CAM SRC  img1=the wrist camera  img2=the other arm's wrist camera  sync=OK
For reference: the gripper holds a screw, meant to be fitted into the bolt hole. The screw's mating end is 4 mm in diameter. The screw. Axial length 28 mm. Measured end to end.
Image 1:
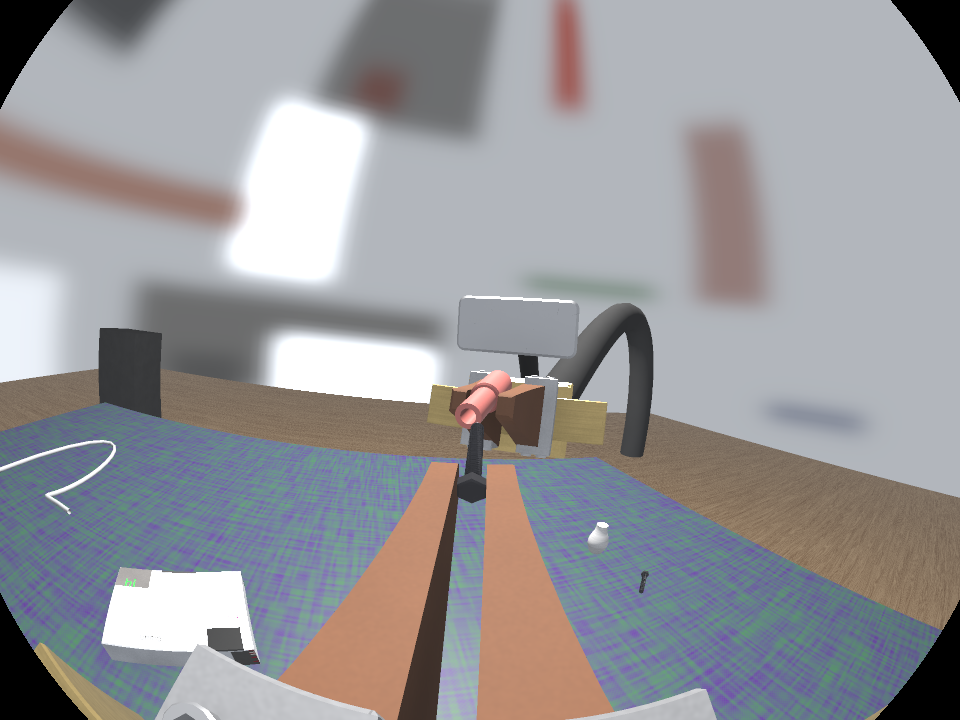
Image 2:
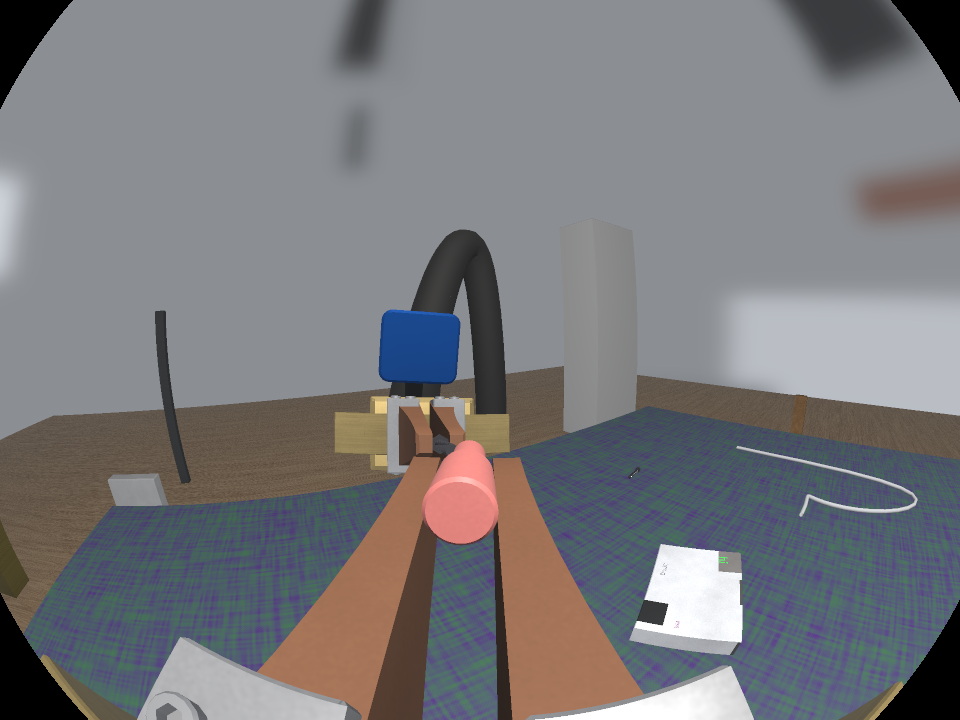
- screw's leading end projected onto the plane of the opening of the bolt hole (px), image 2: (449, 456)
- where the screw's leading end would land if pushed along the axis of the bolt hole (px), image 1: (484, 419)
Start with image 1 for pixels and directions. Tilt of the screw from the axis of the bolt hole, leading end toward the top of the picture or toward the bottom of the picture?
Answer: up
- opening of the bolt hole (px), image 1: (468, 416)
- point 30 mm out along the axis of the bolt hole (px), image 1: (426, 459)
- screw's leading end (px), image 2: (451, 450)
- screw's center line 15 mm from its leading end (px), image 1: (474, 458)
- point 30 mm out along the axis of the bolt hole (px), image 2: (472, 437)
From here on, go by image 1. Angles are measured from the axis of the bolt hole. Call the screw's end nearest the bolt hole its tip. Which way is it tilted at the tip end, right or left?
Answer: left
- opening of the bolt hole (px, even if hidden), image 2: (469, 455)
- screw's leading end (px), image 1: (477, 428)
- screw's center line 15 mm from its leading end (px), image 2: (444, 446)
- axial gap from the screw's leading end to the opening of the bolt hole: 7.5 mm
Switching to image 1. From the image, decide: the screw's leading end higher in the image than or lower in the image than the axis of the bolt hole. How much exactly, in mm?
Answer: 0.4 mm lower
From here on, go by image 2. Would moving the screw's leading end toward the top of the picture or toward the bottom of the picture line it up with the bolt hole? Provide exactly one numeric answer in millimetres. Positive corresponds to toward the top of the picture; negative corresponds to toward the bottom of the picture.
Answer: 0.2
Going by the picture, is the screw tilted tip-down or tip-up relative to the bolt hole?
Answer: tip-up
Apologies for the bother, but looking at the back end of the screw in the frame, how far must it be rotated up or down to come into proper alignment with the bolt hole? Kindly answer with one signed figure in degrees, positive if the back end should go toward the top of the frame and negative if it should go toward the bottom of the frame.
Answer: +6°
